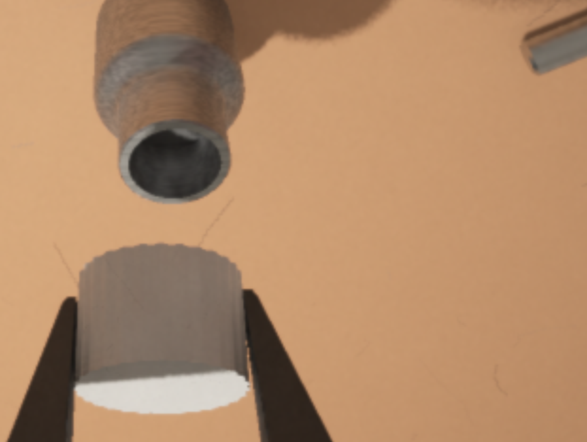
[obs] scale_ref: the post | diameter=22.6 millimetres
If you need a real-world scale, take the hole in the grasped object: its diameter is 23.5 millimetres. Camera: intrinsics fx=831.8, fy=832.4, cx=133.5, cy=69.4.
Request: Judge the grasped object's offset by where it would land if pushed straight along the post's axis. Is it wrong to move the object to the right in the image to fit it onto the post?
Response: No
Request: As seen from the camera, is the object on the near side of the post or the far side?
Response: far
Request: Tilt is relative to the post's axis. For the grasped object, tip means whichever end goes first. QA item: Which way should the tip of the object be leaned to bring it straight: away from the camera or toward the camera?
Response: The tip should be leaned 17° away from the camera.
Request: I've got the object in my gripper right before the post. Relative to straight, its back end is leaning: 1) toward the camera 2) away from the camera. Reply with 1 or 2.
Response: 2
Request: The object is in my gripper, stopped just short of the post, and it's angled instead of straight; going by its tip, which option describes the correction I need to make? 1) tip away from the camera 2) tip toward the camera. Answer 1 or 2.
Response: 1
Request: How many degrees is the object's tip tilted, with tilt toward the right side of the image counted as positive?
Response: 2°
